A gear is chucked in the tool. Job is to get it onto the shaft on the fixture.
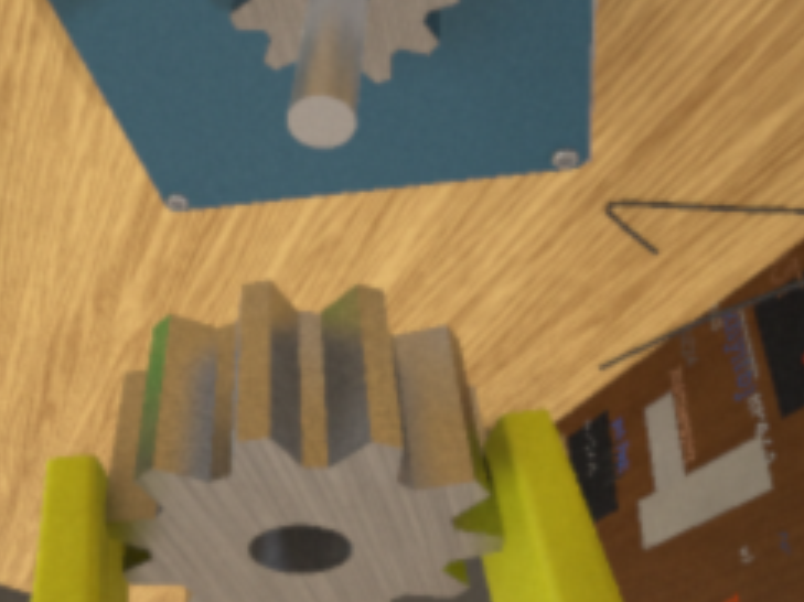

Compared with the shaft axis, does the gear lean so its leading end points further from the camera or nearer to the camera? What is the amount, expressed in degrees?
10° further
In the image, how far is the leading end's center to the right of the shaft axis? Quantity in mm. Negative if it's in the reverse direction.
+2.0
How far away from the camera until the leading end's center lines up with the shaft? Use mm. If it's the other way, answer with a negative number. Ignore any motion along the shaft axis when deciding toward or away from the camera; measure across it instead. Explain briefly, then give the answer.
Leading end at [297, 402], shaft at [321, 122]
Gap along the axis ≈ 57.0 mm
Pushed straight on, it lands at [335, 101]
Its miss has a component of 22.4 px nearer to the camera
Scale that way ≈ 4.54 px/mm
Offset = 22.4 / 4.54 = 4.9 mm
Answer: +4.9
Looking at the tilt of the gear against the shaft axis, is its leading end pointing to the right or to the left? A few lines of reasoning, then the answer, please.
Leading end at [297, 402]
20 mm back along its center line: [300, 540]
If it were straight, that would be at [278, 550]
The difference has a component of 20.1 px to the right
At about 8.57 px/mm, that's 20.1 / 8.57 = 2.3 mm
Its tail end leans asin(2.3 / 20) = 7° that way, so its leading end points to the left
Answer: left
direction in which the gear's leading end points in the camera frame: [0.02, -0.76, 0.65]
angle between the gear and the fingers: 14°
